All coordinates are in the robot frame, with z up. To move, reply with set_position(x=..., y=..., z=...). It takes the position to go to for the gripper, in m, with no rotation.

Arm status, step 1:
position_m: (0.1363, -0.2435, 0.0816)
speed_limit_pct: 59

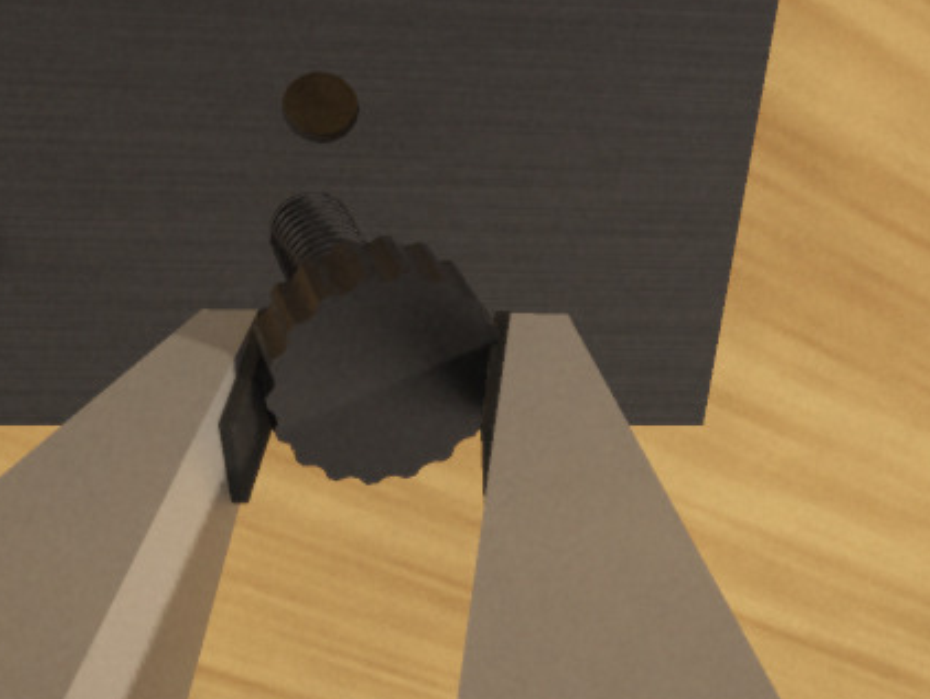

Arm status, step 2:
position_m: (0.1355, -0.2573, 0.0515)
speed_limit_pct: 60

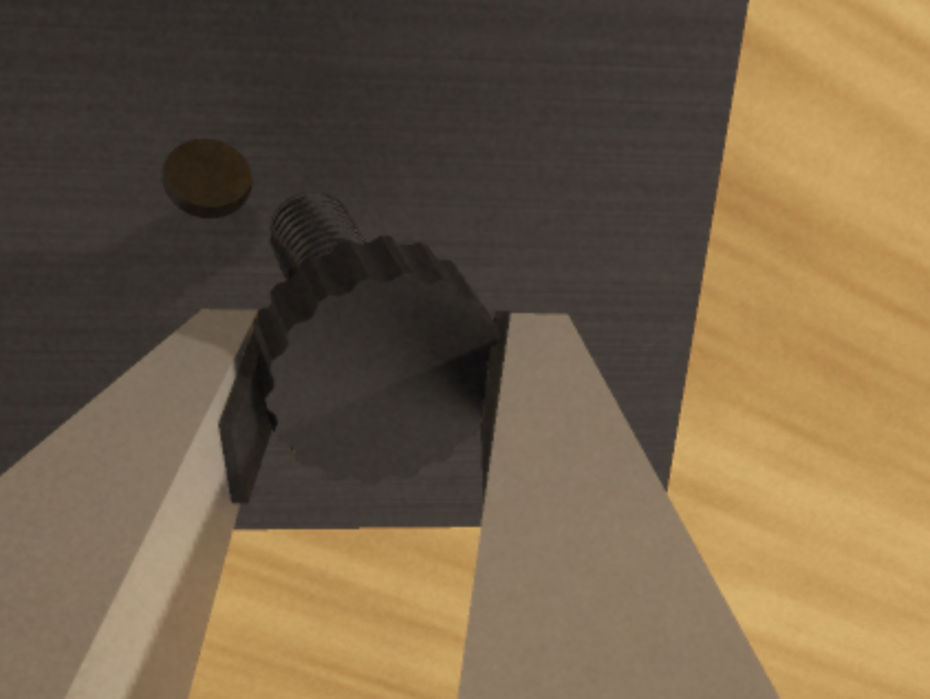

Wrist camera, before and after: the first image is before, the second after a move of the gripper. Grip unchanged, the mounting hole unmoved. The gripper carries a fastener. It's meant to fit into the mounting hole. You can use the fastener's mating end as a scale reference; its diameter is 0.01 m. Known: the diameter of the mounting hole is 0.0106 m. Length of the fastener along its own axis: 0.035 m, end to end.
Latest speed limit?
60%
